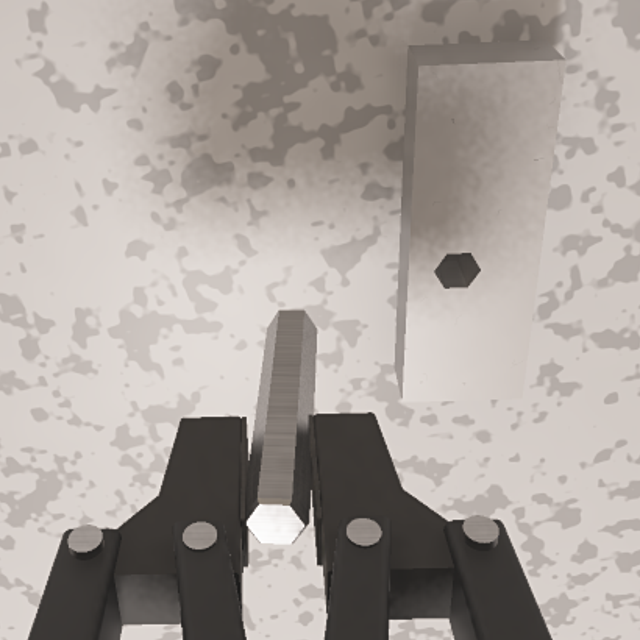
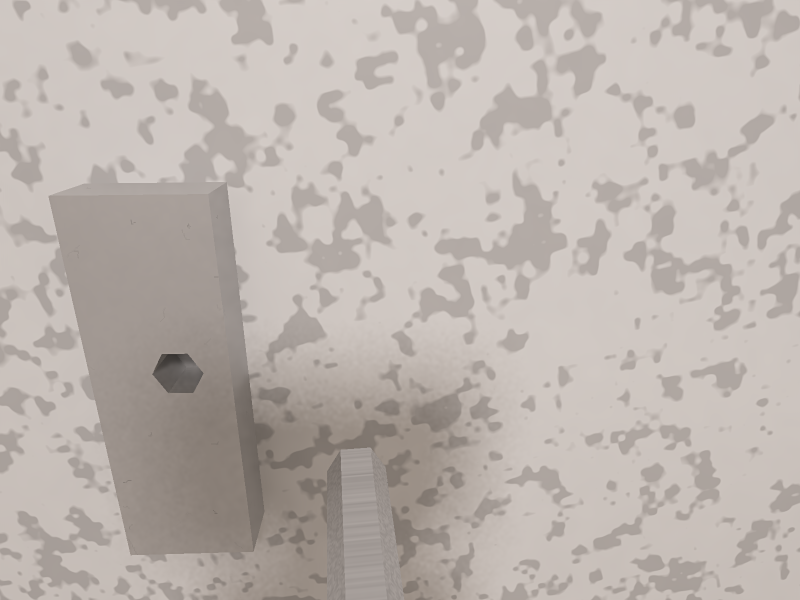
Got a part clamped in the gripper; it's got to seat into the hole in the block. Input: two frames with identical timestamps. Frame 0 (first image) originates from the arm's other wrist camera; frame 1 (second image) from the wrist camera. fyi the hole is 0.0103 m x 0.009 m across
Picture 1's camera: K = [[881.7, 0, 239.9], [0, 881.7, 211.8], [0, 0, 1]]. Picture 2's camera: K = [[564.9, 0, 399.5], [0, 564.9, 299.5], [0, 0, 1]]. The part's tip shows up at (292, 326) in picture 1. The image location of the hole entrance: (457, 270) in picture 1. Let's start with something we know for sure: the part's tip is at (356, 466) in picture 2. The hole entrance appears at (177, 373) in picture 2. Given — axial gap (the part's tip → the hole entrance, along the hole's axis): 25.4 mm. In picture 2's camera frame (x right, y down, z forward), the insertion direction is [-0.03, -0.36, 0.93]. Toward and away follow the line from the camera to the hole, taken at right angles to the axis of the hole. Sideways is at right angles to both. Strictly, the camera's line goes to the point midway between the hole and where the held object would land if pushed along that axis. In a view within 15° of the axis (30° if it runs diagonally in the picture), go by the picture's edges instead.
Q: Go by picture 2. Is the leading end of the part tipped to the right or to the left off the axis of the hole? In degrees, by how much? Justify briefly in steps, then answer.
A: Leading end at (356, 466)
20 mm back along its center line: (363, 566)
If it were straight, that would be at (350, 562)
The difference has a component of 14.1 px to the right
At about 7.31 px/mm, that's 14.1 / 7.31 = 1.9 mm
Its rear end leans asin(1.9 / 20) = 5° that way, so its leading end points to the left
=> left, 5°
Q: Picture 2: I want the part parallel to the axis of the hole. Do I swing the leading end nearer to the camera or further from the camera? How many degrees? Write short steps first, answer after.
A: Leading end at (356, 466)
20 mm back along its center line: (363, 566)
If it were straight, that would be at (350, 562)
The difference has a component of 1.2 px further from the camera
At about 6.0 px/mm, that's 1.2 / 6.0 = 0.2 mm
Its rear end leans asin(0.2 / 20) = 1° that way, so its leading end points nearer to the camera
=> further, 1°
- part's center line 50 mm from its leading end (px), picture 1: (275, 518)
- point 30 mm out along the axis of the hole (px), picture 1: (489, 354)
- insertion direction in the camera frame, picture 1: [0.01, -0.47, 0.88]
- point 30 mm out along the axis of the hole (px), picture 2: (112, 467)
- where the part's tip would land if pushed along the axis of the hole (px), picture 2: (361, 389)
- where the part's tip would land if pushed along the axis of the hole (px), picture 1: (287, 259)
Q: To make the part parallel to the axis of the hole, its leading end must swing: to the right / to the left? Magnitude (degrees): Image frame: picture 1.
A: left, 4°
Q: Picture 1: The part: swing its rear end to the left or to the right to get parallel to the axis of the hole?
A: right
